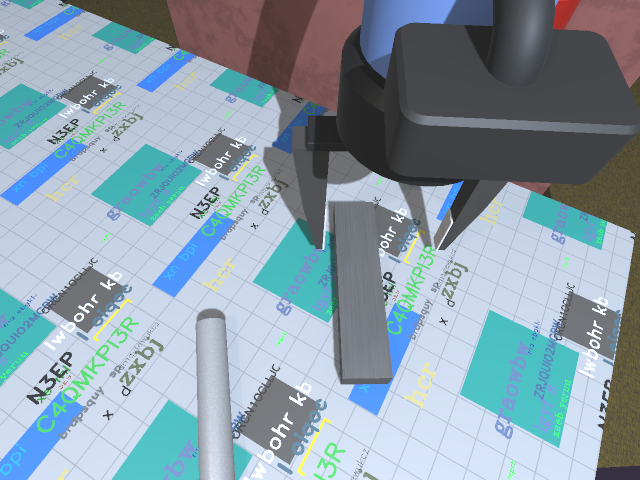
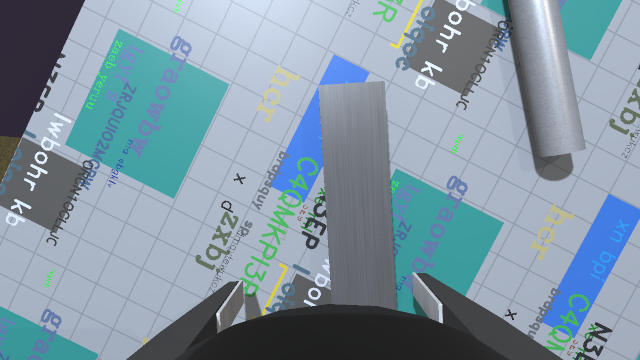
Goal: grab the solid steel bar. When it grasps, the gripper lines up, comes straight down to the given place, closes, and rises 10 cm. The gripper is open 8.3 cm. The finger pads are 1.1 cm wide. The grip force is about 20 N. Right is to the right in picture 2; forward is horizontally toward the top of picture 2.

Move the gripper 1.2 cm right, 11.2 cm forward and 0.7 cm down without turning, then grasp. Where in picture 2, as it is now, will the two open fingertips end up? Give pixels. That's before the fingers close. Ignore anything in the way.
(267, 64) and (435, 56)

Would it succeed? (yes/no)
no

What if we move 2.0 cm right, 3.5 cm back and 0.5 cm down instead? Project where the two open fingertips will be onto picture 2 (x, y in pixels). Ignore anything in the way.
(284, 355) and (447, 348)
